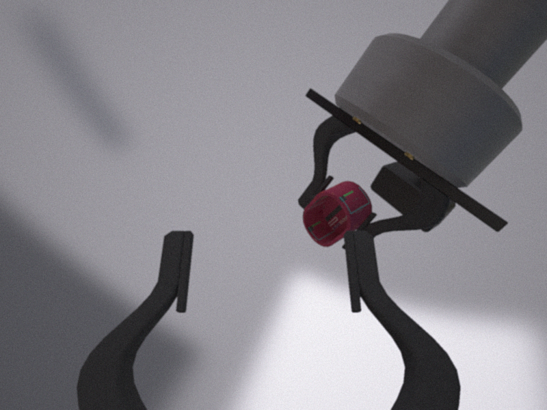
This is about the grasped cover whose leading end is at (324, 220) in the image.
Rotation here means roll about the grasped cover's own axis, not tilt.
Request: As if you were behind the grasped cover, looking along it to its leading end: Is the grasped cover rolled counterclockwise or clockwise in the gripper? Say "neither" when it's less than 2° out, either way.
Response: counterclockwise

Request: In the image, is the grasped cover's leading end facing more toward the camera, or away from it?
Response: toward

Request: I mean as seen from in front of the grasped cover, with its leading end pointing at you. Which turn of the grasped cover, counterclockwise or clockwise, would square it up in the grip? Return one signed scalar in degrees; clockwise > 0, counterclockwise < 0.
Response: -16.8

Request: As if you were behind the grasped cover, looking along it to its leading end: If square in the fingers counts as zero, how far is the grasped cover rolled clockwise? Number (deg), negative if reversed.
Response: -16.8

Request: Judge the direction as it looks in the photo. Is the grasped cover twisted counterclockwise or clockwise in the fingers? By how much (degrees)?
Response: clockwise, 16.8°
